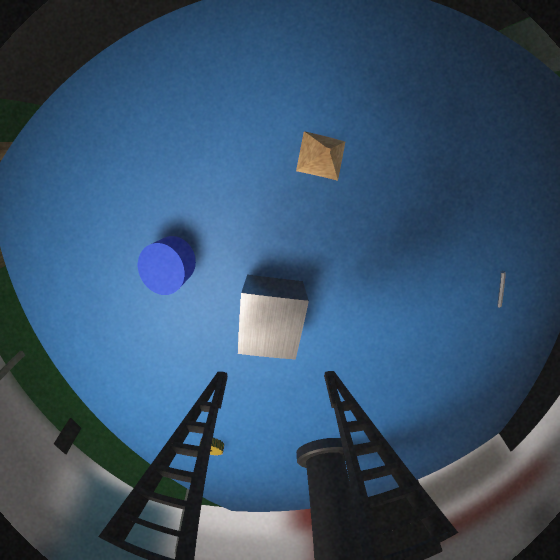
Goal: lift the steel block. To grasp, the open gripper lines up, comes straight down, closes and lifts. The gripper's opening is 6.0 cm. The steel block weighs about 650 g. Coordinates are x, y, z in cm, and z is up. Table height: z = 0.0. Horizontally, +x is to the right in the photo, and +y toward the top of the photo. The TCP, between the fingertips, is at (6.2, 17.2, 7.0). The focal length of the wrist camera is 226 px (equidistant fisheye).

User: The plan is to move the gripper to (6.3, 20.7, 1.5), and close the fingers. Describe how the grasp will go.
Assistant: It slips out as the fingers close.

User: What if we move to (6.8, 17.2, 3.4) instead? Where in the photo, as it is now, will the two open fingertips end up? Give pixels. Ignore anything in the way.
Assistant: (243, 340) and (323, 339)

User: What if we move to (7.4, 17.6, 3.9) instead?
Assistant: (250, 339) and (333, 338)

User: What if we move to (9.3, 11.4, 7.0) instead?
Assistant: (277, 423) and (352, 418)

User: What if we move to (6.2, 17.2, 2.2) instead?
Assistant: (237, 331) and (313, 331)

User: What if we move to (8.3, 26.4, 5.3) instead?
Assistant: (255, 213) and (368, 216)

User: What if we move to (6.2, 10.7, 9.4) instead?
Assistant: (236, 452) and (317, 452)

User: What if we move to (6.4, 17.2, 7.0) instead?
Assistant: (229, 374) and (326, 373)

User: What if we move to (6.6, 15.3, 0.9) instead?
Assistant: (246, 340) and (314, 340)
